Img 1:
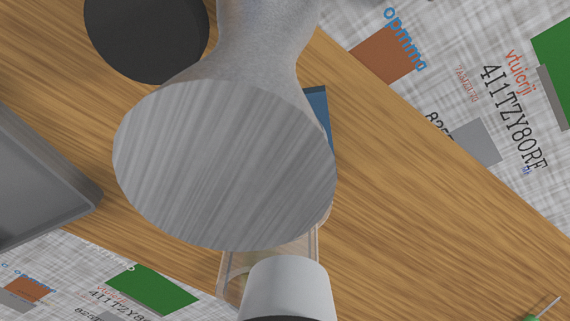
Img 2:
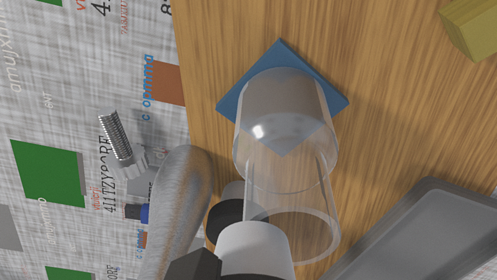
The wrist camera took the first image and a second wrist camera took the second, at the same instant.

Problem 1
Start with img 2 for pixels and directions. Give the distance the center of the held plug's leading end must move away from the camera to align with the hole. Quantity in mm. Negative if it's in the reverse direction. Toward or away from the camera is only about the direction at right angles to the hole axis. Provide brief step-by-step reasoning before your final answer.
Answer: Img 2: leading end at (252, 243), hole at (290, 238)
Img 1: leading end at (288, 280), hole at (267, 297)
Let g be the gap along the axis, d the offset away from img 2's camera, and s the offset to the right in img 2
s ≈ -13.2 mm
In img 2 it looks 0.9 mm out along the axis: 0.82 g + 0.58 d + 0.04 s = 0.9
In img 1 it looks -5.4 mm out along the axis: 0.85 g - 0.27 d + 0.45 s = -5.4
Solving: g = 1.0 mm, d = 1.1 mm
So: -1.1

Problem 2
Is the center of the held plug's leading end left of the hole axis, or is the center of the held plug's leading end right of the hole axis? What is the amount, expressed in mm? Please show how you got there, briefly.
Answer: Leading end at (252, 243), hole at (290, 238)
Gap along the axis ≈ 1.0 mm
Pushed straight in, it lands at (253, 240)
Its miss has a component of 37.9 px left
Scale that way ≈ 2.88 px/mm
Offset = 37.9 / 2.88 = 13.2 mm
So: Left, 13.2 mm
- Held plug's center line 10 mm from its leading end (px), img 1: (287, 310)
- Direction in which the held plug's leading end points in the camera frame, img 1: [0.03, -0.62, 0.79]
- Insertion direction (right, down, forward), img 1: [0.03, -0.62, 0.79]
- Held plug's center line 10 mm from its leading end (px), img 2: (252, 269)
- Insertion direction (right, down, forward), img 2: [0.03, -0.62, 0.79]
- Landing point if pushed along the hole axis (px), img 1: (288, 277)

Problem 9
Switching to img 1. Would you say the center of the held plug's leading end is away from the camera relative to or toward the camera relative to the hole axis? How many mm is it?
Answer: Toward, 11.6 mm
